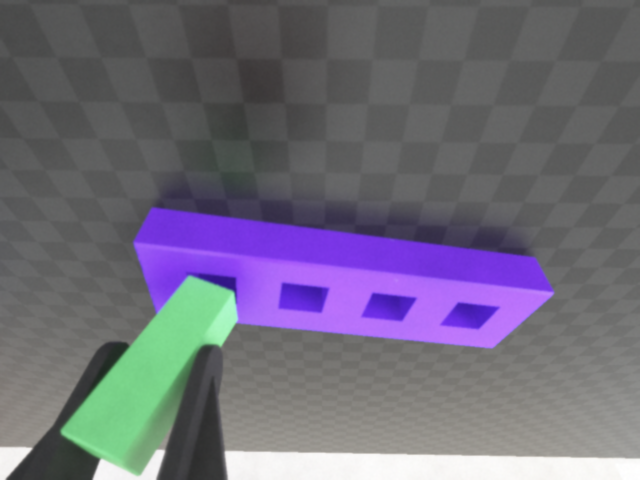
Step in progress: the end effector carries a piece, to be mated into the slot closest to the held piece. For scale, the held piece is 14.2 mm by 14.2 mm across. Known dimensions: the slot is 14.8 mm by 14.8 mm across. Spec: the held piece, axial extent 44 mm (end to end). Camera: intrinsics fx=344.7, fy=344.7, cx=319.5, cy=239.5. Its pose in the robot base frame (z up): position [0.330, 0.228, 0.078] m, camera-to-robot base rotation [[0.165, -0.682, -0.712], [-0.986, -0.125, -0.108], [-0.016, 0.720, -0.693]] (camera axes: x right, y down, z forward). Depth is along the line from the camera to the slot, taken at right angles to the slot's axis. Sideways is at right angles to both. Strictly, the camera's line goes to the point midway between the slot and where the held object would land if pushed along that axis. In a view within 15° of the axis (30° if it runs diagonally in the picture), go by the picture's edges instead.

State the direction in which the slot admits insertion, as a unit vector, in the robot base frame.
[0.00, 0.00, -1.00]

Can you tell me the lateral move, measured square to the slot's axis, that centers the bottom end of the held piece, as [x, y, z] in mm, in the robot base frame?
[-3.2, 1.9, 0.0]

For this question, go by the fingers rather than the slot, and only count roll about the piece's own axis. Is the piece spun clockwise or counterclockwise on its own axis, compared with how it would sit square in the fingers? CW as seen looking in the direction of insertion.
clockwise

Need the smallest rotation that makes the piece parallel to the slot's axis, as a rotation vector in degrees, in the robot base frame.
[19, 1, 0]

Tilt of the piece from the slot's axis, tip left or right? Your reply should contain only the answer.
right

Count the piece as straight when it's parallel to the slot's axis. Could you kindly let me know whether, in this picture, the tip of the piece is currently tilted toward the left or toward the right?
The tip is tilted toward the right.

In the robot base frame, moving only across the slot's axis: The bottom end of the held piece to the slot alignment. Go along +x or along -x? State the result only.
-x

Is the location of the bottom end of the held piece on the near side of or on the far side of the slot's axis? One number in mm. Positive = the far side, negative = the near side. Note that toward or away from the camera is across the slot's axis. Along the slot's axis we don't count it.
-3.5

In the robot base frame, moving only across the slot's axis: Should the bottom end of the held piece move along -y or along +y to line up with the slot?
+y

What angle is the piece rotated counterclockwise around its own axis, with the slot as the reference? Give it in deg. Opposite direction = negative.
4

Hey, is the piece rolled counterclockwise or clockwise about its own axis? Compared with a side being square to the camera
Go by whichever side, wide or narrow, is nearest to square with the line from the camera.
counterclockwise
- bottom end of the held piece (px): (214, 297)
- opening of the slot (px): (212, 288)
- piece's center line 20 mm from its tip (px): (172, 356)
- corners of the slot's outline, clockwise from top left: (185, 271), (236, 277), (236, 304), (190, 299)
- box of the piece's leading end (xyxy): [191, 276, 236, 317]
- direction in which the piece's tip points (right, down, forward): [0.33, -0.65, 0.69]
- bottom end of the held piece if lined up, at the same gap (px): (208, 302)
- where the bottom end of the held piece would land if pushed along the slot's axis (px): (218, 283)
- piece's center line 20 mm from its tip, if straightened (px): (197, 362)
